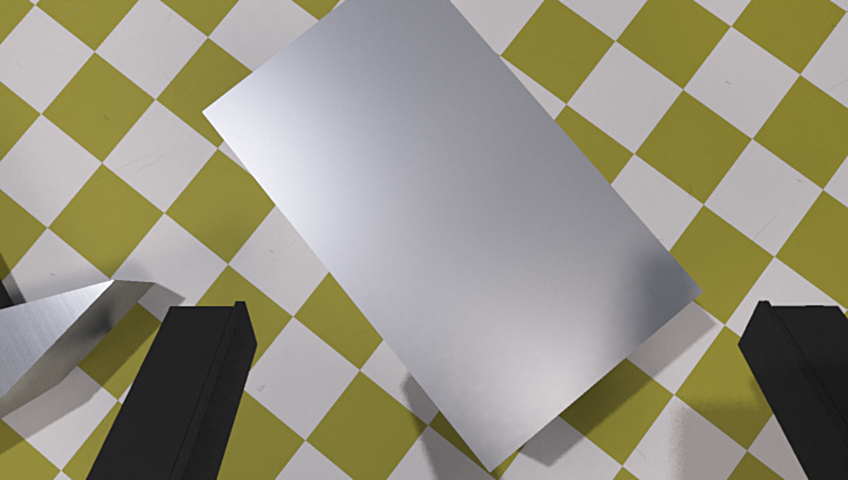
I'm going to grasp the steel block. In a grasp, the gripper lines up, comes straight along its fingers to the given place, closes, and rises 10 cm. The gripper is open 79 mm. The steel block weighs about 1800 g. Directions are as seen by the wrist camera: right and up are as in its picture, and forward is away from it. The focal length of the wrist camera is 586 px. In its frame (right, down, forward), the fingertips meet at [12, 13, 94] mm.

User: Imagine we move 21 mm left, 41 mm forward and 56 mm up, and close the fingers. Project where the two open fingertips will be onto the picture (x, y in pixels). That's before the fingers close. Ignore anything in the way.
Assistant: [211, 56] and [553, 53]

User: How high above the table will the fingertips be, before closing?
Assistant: 36 mm

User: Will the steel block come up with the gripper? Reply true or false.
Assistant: false

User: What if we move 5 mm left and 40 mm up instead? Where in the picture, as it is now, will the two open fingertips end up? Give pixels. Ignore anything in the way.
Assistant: [219, 72] and [713, 68]

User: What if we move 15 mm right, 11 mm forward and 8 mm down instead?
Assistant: [353, 359] and [795, 360]

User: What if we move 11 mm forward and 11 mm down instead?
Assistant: [270, 372] and [712, 372]
